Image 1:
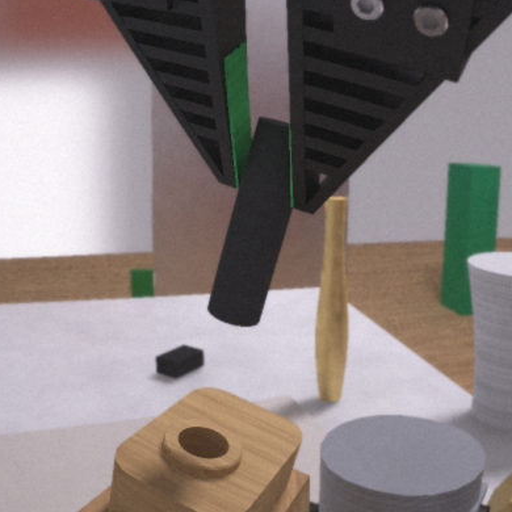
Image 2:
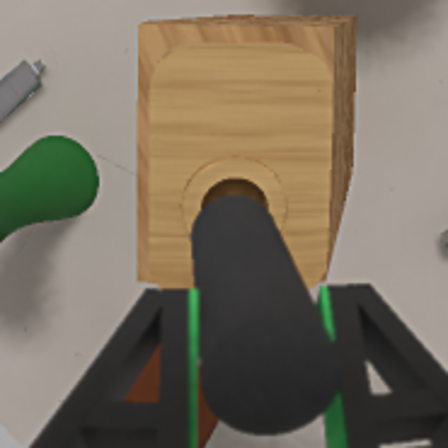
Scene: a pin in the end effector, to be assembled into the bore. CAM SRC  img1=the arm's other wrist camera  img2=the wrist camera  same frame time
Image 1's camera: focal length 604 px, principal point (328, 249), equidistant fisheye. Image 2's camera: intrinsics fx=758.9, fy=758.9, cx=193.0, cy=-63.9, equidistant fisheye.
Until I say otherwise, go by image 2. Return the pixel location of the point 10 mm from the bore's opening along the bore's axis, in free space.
(238, 228)

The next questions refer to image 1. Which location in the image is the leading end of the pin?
(233, 313)

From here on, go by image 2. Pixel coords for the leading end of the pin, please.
(234, 236)

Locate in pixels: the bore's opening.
(234, 210)

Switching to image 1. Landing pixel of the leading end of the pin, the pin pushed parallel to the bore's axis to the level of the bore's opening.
(206, 429)

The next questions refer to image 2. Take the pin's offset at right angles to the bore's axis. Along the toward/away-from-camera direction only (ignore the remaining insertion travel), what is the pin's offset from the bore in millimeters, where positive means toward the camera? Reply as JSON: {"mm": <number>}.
{"mm": 4.9}

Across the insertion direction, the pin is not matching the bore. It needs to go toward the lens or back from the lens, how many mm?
Back from the lens, 4.9 mm.

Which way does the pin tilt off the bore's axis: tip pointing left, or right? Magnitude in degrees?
1 deg left

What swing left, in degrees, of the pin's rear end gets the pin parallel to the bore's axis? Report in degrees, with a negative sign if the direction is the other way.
1

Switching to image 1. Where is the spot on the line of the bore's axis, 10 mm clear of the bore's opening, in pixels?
(212, 403)

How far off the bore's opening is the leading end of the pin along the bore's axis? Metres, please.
0.0281 m

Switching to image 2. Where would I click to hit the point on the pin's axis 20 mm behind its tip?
(249, 295)

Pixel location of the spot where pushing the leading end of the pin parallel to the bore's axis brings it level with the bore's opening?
(223, 182)

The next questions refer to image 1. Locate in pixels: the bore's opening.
(203, 442)

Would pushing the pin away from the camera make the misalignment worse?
Yes

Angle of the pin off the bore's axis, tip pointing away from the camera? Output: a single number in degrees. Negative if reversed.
0
